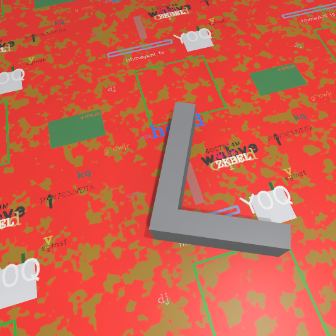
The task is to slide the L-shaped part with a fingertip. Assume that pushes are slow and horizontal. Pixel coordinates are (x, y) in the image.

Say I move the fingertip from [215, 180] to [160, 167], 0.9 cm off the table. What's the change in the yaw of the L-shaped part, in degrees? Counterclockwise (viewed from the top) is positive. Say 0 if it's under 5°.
19
